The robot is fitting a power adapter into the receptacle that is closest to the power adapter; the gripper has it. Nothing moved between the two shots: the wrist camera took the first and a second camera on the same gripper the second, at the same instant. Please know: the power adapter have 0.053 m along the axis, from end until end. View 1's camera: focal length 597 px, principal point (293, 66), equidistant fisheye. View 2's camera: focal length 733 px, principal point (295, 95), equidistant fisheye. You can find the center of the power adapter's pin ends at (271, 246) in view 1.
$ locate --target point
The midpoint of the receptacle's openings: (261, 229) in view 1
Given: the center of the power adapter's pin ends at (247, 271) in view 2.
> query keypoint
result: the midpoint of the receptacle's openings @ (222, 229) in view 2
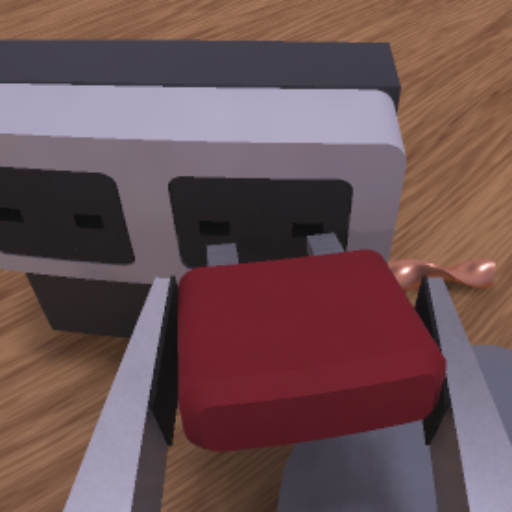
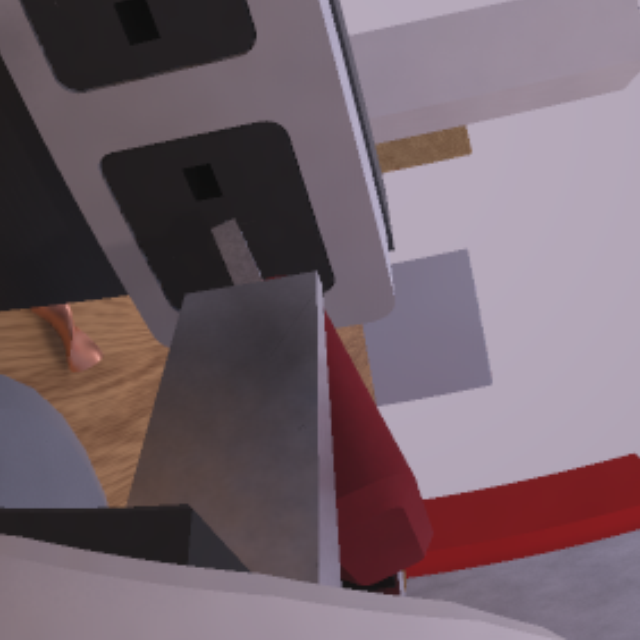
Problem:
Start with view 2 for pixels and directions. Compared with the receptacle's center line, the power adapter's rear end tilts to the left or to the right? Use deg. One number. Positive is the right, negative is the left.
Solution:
22
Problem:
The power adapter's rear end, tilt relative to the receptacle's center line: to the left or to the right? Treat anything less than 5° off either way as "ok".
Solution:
Right
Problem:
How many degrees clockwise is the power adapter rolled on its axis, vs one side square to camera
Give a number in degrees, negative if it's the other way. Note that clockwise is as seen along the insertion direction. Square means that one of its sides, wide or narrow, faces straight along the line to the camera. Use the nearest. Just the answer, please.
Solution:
-2
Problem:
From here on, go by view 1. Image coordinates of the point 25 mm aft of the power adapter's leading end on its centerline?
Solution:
(290, 311)
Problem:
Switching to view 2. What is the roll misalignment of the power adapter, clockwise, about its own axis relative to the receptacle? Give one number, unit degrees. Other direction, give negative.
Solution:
-1
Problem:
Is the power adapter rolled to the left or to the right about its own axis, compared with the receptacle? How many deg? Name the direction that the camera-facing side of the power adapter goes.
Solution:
1° left
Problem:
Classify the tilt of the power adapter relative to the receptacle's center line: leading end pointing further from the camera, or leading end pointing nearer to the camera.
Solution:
Nearer
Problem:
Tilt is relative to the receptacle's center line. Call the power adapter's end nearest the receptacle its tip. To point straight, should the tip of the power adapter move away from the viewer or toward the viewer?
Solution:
away
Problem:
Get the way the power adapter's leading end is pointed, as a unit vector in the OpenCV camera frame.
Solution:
[-0.36, -0.56, 0.75]
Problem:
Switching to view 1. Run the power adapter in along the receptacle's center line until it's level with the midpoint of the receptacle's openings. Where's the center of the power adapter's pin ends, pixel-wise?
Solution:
(272, 217)
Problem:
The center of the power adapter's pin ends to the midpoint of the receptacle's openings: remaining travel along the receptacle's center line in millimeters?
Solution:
8.8 mm
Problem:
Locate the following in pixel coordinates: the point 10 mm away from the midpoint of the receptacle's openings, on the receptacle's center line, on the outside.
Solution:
(259, 262)
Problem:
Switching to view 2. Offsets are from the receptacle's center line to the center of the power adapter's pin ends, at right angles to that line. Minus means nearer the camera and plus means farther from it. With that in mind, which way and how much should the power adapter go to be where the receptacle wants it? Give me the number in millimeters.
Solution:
-1.0 mm
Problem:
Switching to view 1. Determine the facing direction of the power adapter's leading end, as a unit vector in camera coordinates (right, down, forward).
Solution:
[-0.17, -0.21, 0.96]
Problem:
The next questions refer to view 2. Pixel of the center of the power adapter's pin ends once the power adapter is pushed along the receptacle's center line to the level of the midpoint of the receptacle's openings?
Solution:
(249, 236)
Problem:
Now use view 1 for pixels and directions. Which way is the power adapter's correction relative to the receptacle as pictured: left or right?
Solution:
Left
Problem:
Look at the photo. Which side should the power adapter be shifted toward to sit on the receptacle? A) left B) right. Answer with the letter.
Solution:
A
